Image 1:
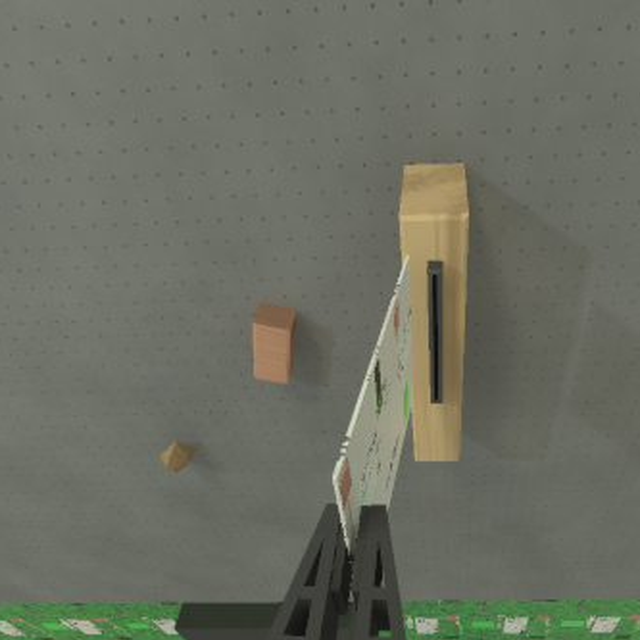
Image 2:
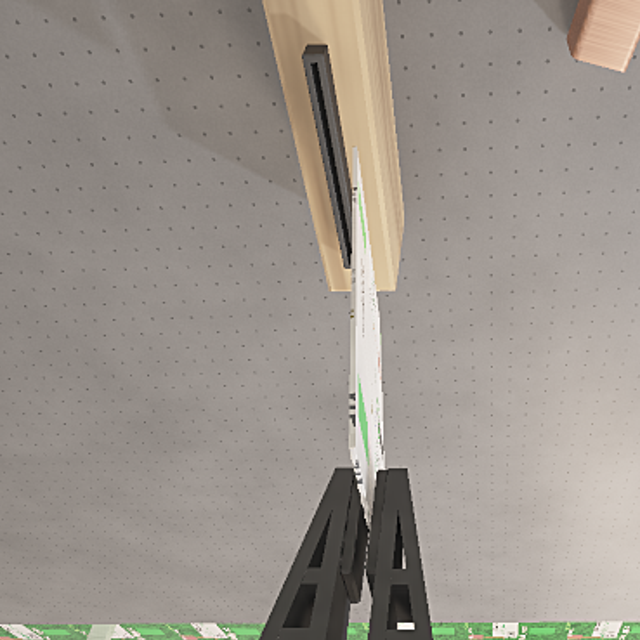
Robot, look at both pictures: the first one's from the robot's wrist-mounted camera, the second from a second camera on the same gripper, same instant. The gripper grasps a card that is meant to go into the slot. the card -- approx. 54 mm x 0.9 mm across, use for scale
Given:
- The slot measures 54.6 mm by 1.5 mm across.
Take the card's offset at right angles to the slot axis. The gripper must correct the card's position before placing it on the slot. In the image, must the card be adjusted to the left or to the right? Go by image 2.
To the left

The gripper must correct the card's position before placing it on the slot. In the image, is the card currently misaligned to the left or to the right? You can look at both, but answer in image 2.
To the right

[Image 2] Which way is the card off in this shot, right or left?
It's off to the right.

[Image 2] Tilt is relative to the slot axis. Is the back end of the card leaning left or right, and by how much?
Right, 7°

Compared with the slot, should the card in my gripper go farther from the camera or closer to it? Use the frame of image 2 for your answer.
It should go closer to the camera.

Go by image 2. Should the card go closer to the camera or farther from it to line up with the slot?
Closer
